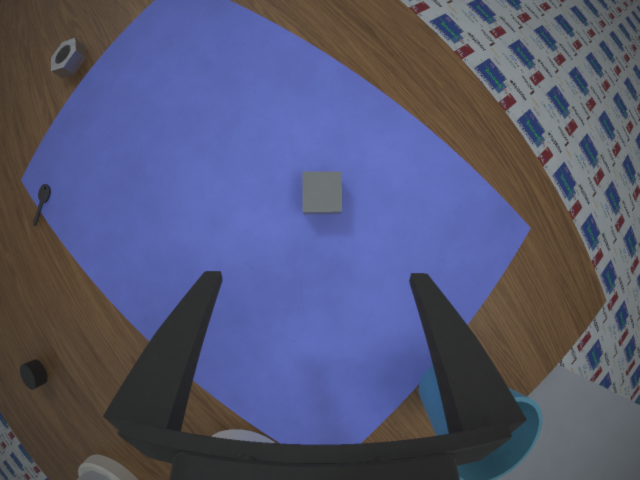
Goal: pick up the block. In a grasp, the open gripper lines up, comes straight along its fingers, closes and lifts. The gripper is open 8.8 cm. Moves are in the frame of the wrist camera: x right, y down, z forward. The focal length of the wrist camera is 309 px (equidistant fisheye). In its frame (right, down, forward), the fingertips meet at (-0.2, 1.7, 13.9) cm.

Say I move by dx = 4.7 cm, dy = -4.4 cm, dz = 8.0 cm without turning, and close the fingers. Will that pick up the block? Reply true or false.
false

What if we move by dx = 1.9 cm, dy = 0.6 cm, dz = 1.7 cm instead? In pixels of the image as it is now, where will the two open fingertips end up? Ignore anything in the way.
(266, 284) and (433, 284)

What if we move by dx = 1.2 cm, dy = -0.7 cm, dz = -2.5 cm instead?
(230, 265) and (456, 266)

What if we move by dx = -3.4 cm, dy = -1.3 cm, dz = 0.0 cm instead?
(158, 246) and (337, 249)

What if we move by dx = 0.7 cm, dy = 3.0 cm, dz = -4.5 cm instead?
(206, 375) and (460, 373)

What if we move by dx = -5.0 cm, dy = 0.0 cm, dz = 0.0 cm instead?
(133, 271) and (302, 277)

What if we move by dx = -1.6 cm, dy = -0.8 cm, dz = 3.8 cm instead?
(216, 253) and (365, 255)

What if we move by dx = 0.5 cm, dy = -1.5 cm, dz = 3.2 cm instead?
(247, 241) and (402, 243)

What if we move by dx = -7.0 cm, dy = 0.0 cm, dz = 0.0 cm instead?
(105, 270) and (259, 277)
